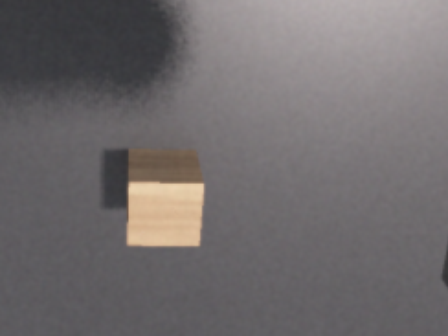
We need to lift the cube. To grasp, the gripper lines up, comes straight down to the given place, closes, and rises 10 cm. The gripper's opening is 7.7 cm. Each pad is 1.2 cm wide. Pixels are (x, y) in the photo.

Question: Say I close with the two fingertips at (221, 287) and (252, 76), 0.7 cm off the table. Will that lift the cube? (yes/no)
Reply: no
